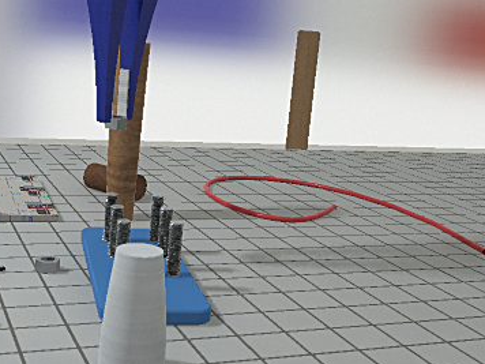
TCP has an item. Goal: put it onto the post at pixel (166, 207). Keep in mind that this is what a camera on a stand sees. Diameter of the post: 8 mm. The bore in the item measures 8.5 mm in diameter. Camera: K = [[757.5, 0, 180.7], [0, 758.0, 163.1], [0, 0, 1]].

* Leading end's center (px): (115, 127)
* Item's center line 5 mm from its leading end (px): (115, 119)
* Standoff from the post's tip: 43 mm
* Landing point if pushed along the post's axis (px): (110, 197)
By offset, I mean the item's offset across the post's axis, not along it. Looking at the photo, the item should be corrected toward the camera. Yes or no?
Yes
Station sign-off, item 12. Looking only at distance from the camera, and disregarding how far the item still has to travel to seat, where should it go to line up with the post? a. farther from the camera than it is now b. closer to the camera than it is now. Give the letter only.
b
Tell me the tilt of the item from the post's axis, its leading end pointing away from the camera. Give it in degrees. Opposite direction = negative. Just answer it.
3
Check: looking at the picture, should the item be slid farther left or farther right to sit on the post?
Farther right
